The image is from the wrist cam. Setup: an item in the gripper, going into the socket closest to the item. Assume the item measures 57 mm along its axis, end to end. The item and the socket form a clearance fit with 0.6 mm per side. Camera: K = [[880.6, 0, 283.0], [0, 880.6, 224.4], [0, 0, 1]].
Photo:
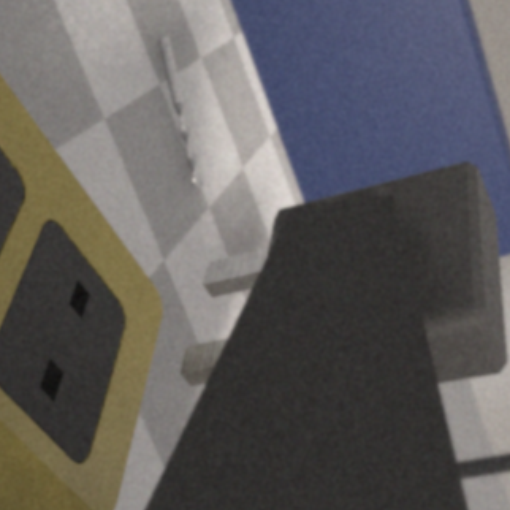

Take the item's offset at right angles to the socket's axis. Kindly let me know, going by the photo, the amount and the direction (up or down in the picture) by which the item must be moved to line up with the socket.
Up, 2.9 mm
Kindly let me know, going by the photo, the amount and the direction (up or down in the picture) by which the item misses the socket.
Down, 2.9 mm
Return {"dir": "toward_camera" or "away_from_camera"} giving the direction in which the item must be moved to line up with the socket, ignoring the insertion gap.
{"dir": "away_from_camera"}
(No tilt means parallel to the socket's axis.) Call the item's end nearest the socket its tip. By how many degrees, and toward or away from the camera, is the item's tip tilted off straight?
2 degrees, away from the camera.
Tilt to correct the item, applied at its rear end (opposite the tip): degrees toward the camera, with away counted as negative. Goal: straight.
-2°
